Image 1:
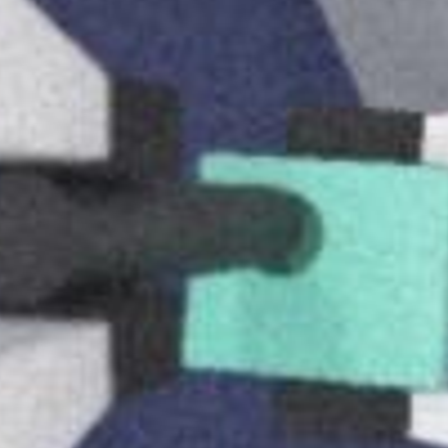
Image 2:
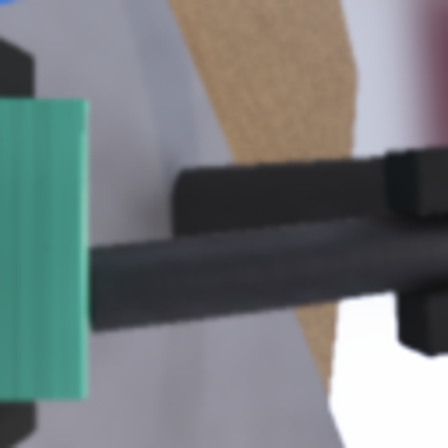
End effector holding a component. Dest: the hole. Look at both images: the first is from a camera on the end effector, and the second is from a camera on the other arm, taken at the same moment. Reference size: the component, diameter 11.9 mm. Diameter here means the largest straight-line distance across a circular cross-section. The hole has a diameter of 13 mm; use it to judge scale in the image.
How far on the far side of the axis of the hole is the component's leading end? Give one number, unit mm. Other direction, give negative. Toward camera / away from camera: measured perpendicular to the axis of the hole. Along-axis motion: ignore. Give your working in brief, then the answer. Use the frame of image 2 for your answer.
Image 2: tip at (88, 290), hole at (77, 283)
Image 1: tip at (266, 225), hole at (281, 233)
Let g be the gap along the axis, d the offset away from image 2's camera, and s the offset downward in image 2
s ≈ 0.9 mm
In image 2 it looks 1.5 mm out along the axis: 1.0 g - 0.04 d = 1.5
In image 1 it looks 2.6 mm out along the axis: 0.25 g + 0.95 d + 0.18 s = 2.6
Solving: g = 1.6 mm, d = 2.1 mm
Final answer: 2.1

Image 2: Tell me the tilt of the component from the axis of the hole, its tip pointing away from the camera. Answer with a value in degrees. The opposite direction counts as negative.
-4

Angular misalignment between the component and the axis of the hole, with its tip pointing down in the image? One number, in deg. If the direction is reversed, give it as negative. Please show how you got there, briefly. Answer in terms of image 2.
Tip at (88, 290)
50 mm back along its center line: (416, 251)
If it were straight, that would be at (428, 287)
The difference has a component of 36.8 px up in the image
At about 6.65 px/mm, that's 36.8 / 6.65 = 5.5 mm
Its rear end leans asin(5.5 / 50) = 6° that way, so its tip points down in the image
Final answer: 6
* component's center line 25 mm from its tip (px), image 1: (203, 228)
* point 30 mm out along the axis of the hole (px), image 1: (224, 215)
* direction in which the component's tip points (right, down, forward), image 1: [0.24, 0.02, 0.97]
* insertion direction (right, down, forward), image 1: [0.17, 0.12, 0.98]
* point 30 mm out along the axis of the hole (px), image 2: (293, 283)
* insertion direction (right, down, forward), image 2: [-0.99, -0.01, -0.16]
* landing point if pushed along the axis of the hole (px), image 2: (76, 290)
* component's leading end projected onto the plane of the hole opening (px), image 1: (268, 225)
